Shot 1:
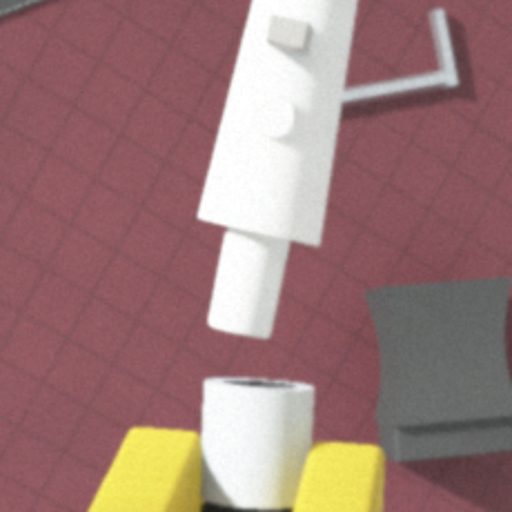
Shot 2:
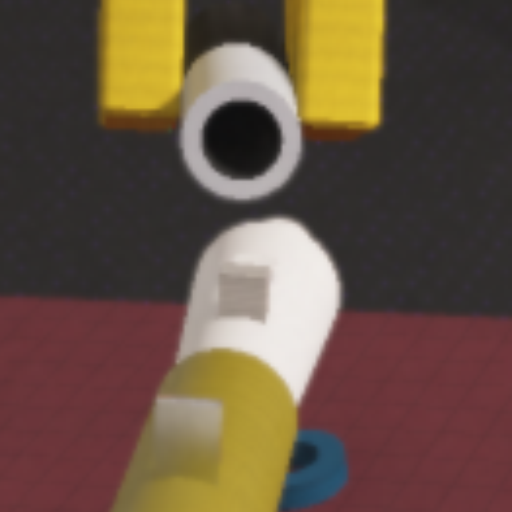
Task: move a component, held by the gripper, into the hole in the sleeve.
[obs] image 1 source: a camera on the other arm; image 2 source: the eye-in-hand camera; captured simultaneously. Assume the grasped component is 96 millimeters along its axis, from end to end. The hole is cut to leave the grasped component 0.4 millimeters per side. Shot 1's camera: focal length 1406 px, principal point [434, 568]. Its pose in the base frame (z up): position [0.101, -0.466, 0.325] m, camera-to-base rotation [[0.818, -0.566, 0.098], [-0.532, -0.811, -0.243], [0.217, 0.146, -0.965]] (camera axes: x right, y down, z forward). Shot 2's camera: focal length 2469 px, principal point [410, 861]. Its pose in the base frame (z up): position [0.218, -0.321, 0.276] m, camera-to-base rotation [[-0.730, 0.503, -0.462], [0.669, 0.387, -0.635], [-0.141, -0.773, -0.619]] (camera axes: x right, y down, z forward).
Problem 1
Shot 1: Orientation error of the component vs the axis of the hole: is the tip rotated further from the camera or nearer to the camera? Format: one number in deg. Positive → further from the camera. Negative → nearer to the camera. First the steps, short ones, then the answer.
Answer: If it were straight, the component would be seen about 87° from end-on
It's seen about 86° from end-on
Its back end leans 87 - 86 = 1° nearer to the camera, so its tip points further from the camera
Answer: +1
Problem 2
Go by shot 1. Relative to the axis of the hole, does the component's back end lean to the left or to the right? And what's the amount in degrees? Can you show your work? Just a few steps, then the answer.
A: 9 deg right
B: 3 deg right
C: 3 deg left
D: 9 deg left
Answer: Tip at [239, 331]
20 mm back along its center line: [284, 106]
If it were straight, that would be at [249, 101]
The difference has a component of 35.6 px to the right
At about 11.48 px/mm, that's 35.6 / 11.48 = 3.1 mm
Its back end leans asin(3.1 / 20) = 9° that way, so its tip points to the left
Answer: A
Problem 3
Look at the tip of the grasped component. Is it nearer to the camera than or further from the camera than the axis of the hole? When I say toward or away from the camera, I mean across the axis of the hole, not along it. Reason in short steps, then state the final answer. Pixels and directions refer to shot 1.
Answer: Shot 1: tip at [239, 331], hole at [260, 384]
Shot 2: tip at [279, 253], hole at [241, 140]
Let g be the gap along the axis, d the offset away from shot 1's camera, and s the offset to the right in shot 1
s ≈ -2.1 mm
In shot 1 it looks 4.7 mm out along the axis: 1.0 g + 0.09 d = 4.7
In shot 2 it looks 8.8 mm out along the axis: 0.3 g + 0.95 d - 0.02 s = 8.8
Solving: g = 4.0 mm, d = 8.0 mm
Answer: further
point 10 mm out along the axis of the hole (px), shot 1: [265, 266]
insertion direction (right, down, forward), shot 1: [-0.07, 0.98, 0.21]
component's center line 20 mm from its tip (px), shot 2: [249, 345]
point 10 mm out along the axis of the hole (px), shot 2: [246, 181]
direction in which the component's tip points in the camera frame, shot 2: [0.06, -0.54, 0.84]
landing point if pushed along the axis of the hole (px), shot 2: [276, 235]
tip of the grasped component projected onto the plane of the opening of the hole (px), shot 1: [237, 375]
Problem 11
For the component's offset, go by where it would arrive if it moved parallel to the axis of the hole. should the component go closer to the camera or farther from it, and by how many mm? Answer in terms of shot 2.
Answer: closer to the camera, 8.0 mm
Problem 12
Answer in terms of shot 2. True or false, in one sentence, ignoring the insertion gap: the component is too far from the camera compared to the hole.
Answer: True, it is too far from the camera.
